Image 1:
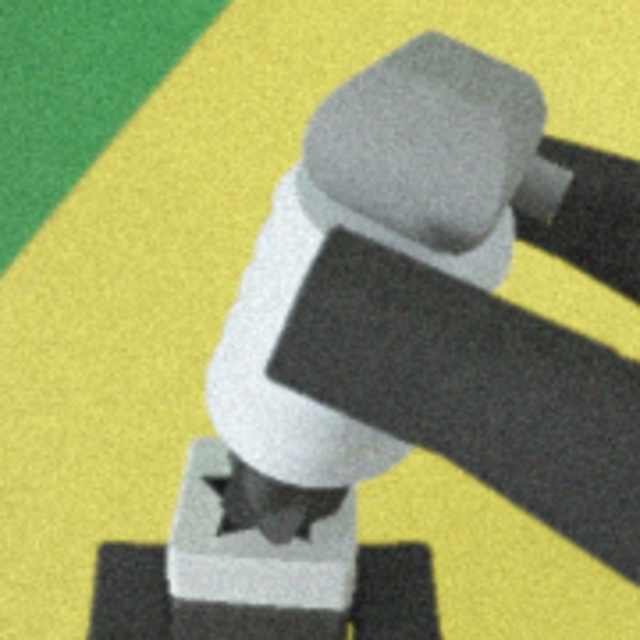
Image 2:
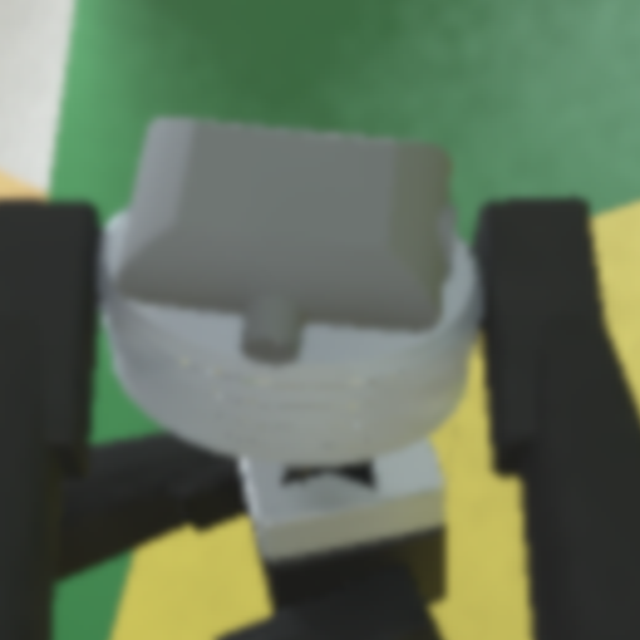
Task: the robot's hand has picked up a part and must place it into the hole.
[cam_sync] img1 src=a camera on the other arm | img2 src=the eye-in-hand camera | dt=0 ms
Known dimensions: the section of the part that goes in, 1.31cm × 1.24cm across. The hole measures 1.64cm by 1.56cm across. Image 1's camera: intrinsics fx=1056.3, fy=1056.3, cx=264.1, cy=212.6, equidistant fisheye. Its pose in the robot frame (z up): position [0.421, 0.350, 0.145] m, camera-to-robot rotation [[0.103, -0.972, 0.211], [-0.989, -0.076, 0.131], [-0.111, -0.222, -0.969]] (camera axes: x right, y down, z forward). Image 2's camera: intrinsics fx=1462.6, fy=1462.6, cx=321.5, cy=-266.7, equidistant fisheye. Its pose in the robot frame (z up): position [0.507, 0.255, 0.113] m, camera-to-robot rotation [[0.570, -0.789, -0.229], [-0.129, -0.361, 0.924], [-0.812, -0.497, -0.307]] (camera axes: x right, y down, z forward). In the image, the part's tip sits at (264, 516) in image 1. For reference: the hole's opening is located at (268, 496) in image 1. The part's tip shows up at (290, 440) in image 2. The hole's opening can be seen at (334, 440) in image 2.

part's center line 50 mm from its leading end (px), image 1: (458, 86)
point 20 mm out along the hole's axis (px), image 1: (272, 345)
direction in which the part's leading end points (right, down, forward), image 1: [-0.32, 0.84, 0.43]
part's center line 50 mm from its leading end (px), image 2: (288, 196)
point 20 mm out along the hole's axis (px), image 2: (322, 314)
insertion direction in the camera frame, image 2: [0.07, 0.92, 0.38]
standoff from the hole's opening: 1.4 mm
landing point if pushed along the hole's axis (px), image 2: (291, 447)
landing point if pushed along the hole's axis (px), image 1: (264, 526)
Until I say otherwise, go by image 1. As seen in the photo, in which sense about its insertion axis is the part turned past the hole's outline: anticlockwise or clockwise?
clockwise
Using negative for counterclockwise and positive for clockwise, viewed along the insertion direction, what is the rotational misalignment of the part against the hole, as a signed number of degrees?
+18.2°
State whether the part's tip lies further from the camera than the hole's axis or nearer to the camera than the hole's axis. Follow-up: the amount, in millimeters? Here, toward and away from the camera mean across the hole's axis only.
nearer, 4.7 mm
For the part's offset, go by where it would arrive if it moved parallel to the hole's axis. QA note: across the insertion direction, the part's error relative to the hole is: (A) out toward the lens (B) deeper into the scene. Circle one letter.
A
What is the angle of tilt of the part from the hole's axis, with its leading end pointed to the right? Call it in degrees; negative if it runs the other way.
-17.6
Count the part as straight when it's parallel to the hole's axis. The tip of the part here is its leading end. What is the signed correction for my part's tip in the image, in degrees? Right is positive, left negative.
17.6°
